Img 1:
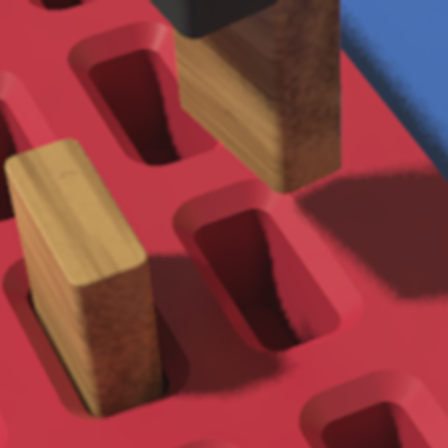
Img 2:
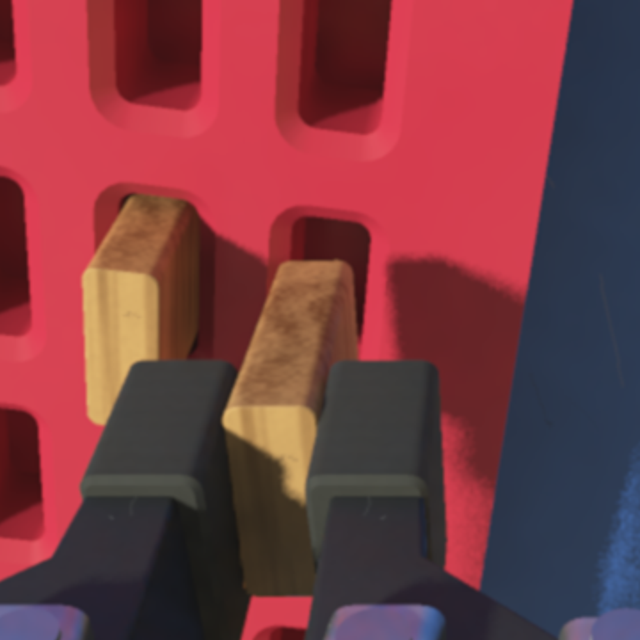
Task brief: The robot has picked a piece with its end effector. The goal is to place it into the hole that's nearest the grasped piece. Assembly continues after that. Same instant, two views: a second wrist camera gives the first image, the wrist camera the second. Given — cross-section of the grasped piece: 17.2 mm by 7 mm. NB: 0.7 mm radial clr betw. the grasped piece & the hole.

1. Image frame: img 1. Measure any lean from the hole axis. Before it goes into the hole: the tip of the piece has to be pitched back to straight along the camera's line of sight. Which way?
Away from the lens
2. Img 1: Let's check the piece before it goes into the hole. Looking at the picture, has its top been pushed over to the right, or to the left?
Left
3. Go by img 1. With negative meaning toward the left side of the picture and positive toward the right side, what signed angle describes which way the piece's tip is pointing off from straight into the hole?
+2°
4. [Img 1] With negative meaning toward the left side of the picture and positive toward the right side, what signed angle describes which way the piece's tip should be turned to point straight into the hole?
-2°
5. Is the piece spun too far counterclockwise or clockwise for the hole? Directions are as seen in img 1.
Counterclockwise
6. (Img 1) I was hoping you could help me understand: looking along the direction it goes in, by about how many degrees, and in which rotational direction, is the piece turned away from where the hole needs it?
8° counterclockwise
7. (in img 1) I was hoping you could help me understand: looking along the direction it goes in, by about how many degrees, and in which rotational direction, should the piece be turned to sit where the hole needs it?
8° clockwise
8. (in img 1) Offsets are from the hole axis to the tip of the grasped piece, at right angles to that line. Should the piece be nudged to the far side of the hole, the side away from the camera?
No
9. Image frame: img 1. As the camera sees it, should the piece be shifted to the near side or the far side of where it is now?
the near side
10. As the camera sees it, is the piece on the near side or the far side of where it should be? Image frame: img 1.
the far side
